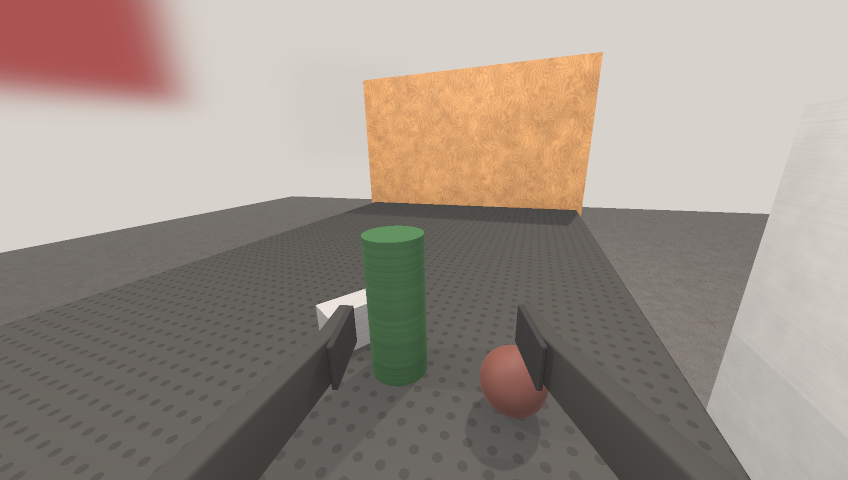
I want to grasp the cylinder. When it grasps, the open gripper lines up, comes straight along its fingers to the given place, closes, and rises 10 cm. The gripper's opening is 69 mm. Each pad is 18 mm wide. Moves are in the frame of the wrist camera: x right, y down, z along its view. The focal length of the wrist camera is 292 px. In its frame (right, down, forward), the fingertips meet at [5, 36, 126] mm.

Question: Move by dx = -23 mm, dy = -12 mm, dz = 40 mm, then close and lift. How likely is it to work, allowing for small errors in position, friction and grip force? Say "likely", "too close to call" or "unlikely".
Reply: too close to call
